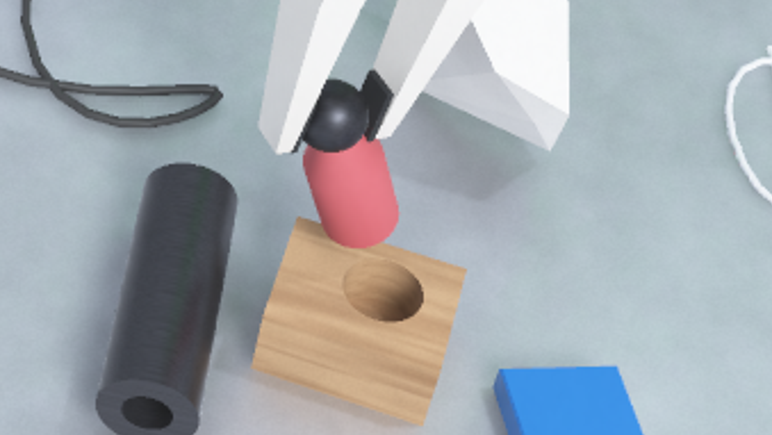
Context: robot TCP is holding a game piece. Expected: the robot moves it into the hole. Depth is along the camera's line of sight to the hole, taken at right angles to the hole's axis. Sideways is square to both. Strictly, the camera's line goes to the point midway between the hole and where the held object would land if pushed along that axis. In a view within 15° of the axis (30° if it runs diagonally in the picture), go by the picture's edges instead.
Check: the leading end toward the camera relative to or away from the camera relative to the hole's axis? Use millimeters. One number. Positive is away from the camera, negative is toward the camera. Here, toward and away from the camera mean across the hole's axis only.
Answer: 10
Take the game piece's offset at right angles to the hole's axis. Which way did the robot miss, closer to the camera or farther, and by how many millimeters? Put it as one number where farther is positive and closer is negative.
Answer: +10 mm
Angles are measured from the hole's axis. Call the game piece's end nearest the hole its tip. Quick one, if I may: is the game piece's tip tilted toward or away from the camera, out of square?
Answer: Away
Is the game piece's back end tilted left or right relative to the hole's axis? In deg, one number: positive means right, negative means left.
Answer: -15
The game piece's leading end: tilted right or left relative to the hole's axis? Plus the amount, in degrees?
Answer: right, 15 deg
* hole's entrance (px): (382, 289)
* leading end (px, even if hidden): (359, 215)
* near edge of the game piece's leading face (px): (353, 247)
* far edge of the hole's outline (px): (390, 261)
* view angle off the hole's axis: 41 deg
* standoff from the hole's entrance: 13 mm
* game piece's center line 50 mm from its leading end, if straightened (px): (396, 76)
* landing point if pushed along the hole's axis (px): (350, 248)
